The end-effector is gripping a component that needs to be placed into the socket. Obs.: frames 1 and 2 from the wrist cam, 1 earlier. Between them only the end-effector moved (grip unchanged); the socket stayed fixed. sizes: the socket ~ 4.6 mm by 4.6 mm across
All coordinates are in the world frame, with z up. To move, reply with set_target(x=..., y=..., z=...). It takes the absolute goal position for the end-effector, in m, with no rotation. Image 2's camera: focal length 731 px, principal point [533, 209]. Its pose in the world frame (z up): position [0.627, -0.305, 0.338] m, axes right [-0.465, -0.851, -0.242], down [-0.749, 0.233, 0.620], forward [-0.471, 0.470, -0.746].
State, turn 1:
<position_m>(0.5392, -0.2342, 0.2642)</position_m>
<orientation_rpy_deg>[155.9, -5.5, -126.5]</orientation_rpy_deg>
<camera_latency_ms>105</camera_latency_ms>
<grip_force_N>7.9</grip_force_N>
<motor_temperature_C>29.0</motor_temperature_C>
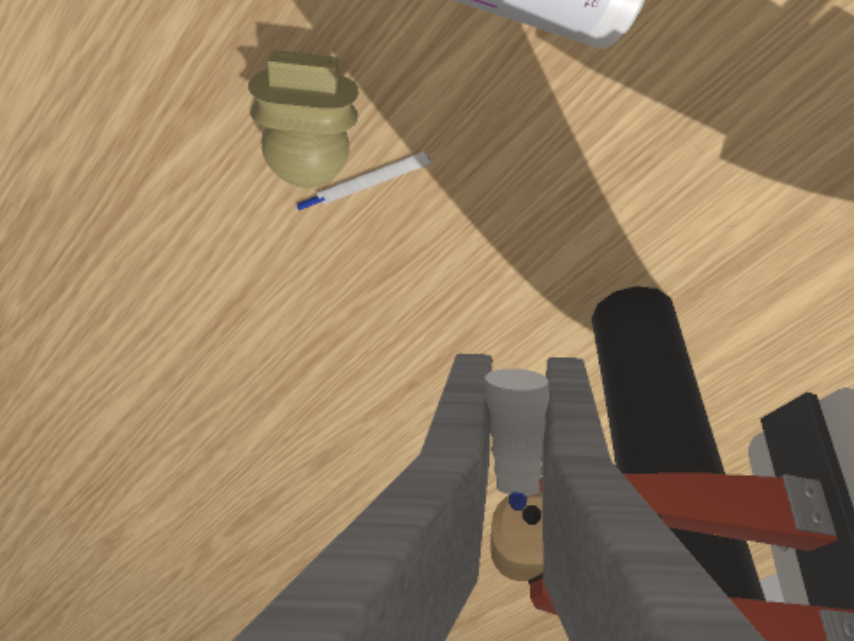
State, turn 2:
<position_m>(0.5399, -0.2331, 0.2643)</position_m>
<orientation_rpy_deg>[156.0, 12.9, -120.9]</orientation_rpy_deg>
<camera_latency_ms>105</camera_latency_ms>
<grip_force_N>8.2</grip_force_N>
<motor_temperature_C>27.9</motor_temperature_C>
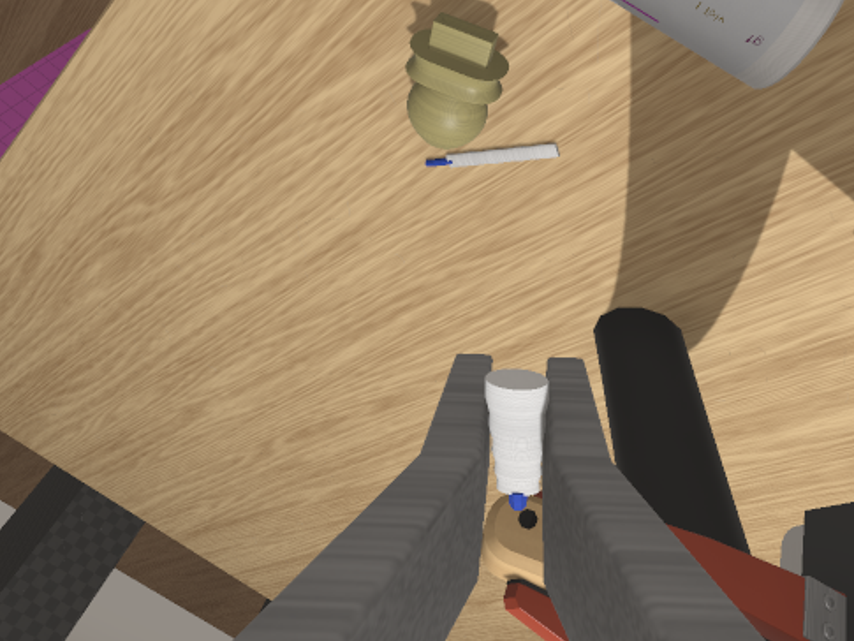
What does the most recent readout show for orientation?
[156.0, 12.9, -120.9]

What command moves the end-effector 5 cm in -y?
set_target(x=0.5399, y=-0.2831, z=0.2643)

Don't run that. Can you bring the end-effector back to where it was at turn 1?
set_target(x=0.5392, y=-0.2342, z=0.2642)
